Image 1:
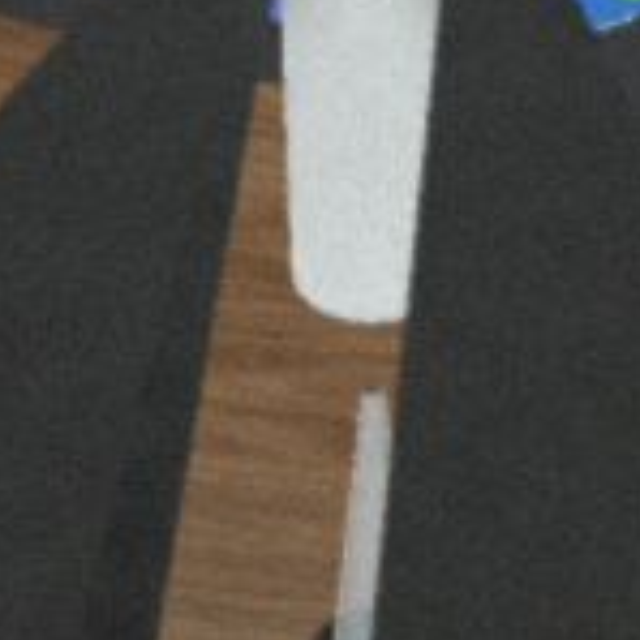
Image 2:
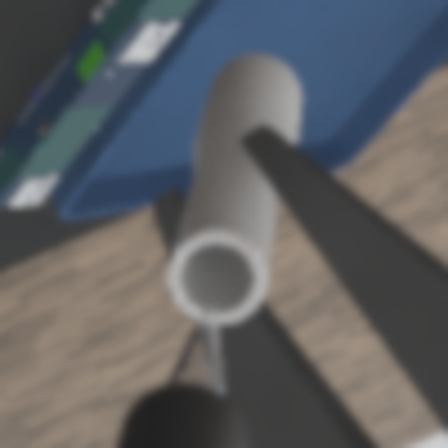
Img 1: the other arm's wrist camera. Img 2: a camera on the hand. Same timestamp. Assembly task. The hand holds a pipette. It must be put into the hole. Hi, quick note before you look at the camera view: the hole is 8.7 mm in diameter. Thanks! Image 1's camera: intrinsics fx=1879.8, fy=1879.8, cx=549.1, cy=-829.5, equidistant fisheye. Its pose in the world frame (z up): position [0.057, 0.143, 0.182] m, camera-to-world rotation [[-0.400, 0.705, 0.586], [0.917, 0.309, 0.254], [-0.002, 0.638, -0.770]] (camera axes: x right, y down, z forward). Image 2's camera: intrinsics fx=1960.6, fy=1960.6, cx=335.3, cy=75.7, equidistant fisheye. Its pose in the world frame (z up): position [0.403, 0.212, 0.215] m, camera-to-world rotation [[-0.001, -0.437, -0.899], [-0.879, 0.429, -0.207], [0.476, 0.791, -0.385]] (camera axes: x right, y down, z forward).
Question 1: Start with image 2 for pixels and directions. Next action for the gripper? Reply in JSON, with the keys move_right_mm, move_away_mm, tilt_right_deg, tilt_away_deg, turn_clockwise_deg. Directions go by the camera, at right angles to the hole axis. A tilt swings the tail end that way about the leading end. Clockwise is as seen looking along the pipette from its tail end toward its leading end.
{"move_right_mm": 0.0, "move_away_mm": 0.2, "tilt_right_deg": 0, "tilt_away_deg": 0, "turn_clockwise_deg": 0}
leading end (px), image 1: (372, 389)
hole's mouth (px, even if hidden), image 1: (371, 276)
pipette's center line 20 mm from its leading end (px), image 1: (377, 551)
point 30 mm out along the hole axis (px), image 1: (379, 535)
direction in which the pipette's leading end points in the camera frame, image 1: [0.03, -0.99, -0.11]
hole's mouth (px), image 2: (217, 278)
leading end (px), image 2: (209, 313)
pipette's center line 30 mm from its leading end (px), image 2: (188, 421)
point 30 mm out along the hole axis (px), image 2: (196, 375)
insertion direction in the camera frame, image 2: [0.01, -0.23, 0.97]
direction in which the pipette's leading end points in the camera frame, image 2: [0.01, -0.23, 0.97]
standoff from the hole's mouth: 12.3 mm
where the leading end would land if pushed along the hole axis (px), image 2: (217, 276)
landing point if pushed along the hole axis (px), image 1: (369, 274)
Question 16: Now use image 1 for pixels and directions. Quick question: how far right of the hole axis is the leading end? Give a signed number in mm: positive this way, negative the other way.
-0.1
